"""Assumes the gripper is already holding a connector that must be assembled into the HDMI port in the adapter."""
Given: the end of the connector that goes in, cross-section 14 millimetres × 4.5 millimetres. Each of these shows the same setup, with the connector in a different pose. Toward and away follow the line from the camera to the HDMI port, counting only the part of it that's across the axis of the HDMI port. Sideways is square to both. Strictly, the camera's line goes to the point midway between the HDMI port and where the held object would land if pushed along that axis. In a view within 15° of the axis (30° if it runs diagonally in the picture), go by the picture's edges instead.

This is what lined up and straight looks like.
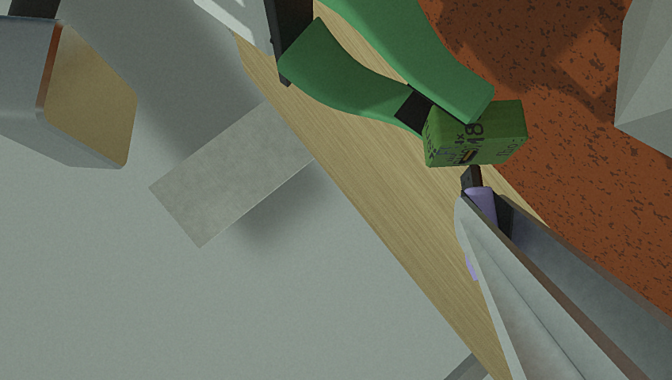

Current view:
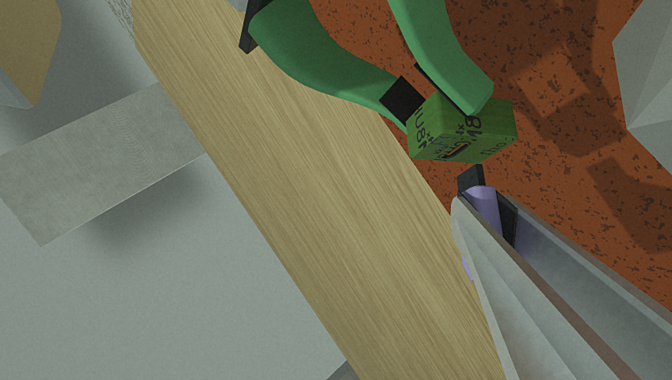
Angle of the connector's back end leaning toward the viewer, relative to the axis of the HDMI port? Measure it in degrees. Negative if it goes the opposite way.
1

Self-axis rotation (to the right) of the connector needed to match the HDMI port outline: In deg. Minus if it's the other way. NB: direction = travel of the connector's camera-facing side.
2
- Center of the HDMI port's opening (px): (455, 151)
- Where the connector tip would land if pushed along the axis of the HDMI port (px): (468, 154)

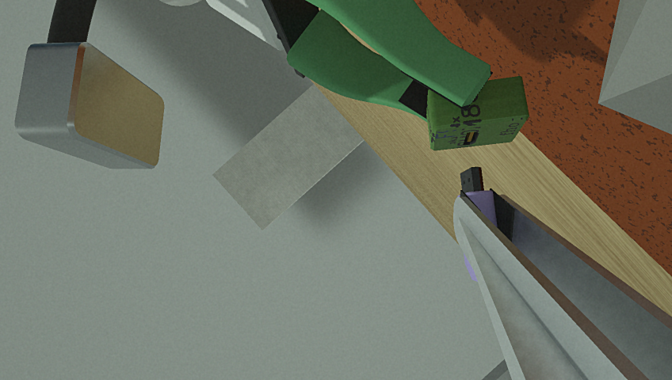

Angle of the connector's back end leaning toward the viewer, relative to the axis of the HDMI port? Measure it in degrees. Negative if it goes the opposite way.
-8

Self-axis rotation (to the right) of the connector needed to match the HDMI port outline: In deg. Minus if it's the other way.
-9
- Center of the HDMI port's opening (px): (471, 138)
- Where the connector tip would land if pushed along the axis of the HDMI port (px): (466, 139)

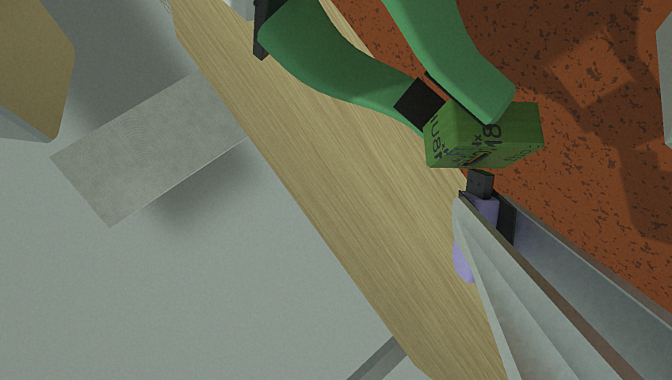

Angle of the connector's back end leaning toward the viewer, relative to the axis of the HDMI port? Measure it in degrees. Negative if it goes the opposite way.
-23

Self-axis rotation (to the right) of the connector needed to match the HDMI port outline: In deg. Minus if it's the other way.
2
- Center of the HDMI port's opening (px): (475, 159)
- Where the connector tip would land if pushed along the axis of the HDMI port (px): (481, 162)

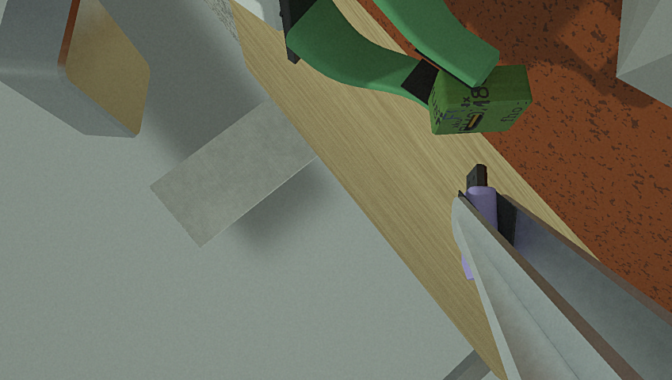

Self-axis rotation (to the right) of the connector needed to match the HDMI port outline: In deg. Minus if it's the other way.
0
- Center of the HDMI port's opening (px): (473, 122)
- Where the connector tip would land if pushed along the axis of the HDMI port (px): (469, 122)

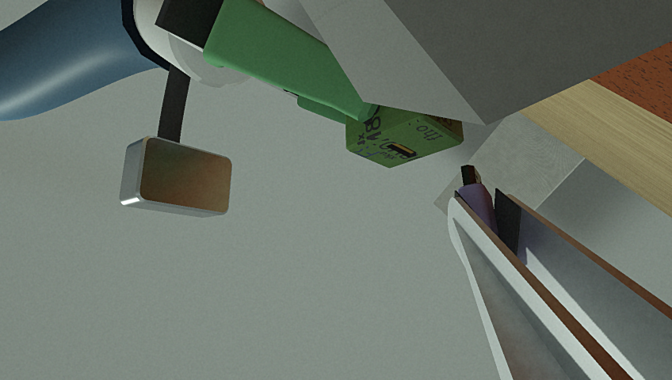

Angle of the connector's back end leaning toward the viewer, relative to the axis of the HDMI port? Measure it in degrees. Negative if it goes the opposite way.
7

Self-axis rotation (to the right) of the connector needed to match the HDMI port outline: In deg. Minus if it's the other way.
-12
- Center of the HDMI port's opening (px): (403, 150)
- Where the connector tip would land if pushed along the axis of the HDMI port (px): (471, 168)

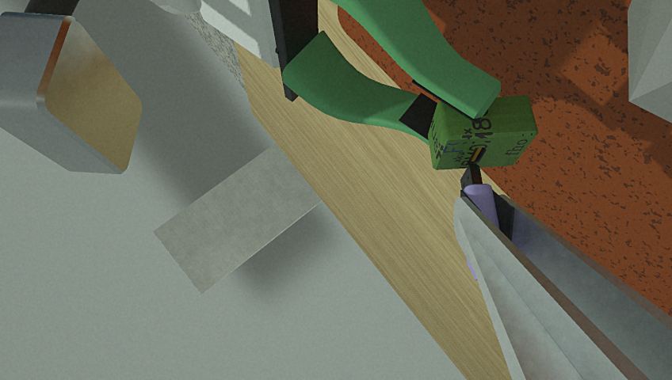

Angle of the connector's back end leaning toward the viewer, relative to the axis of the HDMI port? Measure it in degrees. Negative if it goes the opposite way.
1

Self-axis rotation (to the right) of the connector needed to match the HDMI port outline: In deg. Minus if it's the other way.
0
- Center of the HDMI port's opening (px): (476, 156)
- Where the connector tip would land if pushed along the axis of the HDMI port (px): (468, 164)

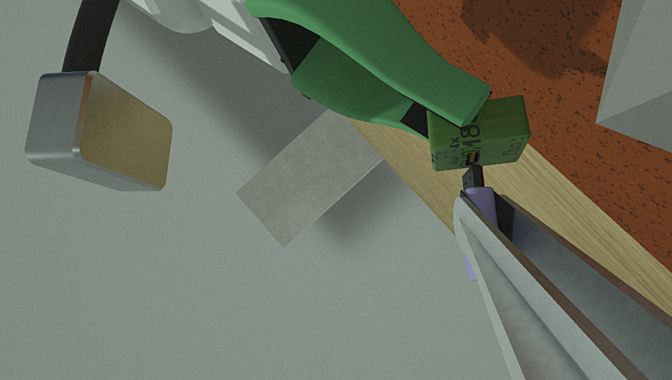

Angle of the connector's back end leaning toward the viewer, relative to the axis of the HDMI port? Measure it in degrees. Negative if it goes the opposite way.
0

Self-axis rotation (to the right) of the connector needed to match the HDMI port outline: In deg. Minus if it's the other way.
-12
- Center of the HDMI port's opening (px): (472, 159)
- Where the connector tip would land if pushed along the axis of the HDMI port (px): (471, 163)
